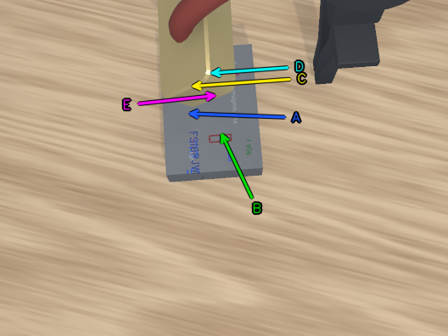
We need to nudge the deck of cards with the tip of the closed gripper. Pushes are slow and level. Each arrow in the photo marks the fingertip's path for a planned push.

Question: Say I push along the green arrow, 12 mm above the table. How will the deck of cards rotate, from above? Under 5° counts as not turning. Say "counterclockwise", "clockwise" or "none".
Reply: none
